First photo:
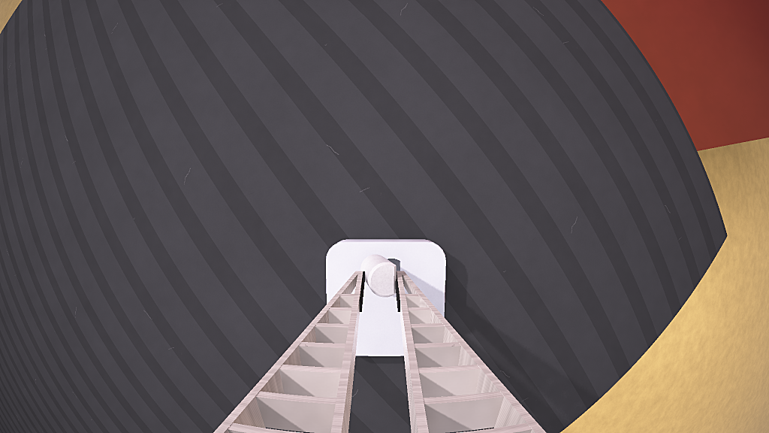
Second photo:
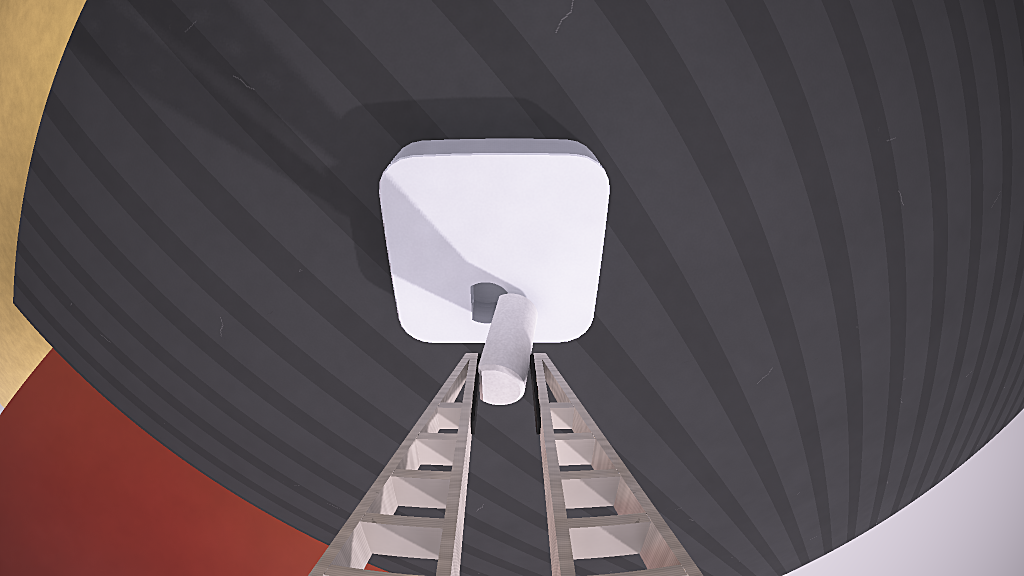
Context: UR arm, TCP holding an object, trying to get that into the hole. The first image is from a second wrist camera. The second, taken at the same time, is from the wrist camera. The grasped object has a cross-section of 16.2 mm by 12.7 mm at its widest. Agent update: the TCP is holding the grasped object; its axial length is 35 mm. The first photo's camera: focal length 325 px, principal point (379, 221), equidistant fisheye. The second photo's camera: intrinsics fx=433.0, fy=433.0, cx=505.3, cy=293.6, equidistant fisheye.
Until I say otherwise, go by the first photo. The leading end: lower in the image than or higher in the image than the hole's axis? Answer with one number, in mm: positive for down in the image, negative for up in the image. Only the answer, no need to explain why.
-2.7

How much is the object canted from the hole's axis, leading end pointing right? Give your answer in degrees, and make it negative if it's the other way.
-10

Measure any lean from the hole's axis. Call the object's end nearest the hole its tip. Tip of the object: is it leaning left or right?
Left.

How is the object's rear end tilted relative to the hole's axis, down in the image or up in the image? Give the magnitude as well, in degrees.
Up, 1°

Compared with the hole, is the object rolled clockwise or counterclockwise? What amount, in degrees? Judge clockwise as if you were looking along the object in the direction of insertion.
0°
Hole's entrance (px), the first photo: (391, 273)
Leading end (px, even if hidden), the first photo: (374, 268)
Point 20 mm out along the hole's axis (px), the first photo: (392, 280)
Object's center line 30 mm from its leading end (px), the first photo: (384, 278)
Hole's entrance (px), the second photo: (486, 303)
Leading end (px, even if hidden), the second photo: (513, 311)
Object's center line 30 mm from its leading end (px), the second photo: (498, 375)
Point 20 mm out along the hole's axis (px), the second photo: (484, 343)
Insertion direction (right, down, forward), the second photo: [-0.01, -0.57, 0.82]
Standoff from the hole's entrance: 0.8 mm
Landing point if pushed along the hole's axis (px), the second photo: (513, 310)
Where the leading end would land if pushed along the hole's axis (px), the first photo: (374, 268)

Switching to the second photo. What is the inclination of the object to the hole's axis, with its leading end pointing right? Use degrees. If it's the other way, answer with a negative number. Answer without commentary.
+10

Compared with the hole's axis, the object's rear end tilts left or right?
Left
